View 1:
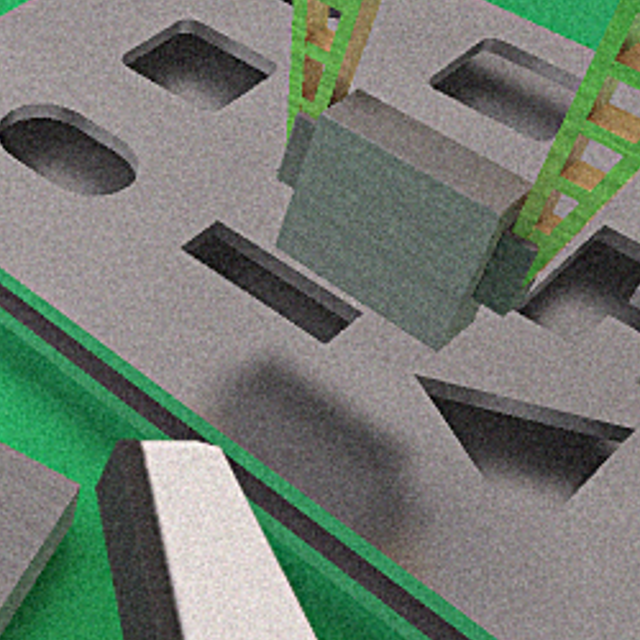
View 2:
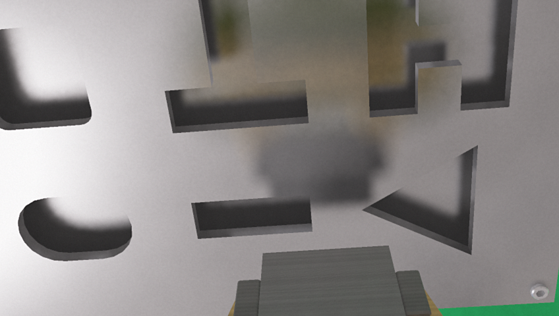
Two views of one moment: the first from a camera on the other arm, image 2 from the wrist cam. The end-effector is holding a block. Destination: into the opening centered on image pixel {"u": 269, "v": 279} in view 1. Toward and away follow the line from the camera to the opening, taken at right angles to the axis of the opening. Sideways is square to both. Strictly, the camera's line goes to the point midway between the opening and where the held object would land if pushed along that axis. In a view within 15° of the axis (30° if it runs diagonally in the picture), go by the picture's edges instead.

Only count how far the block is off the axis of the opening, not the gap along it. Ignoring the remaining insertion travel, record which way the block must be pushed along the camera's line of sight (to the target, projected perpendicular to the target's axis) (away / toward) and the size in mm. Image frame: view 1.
Away, 13.2 mm
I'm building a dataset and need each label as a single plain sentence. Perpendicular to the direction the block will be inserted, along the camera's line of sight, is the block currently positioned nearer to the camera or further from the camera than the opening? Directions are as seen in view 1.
It is positioned nearer to the camera.
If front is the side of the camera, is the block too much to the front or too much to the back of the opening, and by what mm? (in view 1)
Too much to the front, 13.2 mm.
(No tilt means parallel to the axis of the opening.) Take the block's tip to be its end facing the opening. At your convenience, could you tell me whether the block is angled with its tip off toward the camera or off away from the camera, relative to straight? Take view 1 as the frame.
Toward
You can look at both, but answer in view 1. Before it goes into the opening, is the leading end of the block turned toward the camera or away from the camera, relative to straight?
toward
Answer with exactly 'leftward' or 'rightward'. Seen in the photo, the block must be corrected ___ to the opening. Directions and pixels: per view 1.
leftward
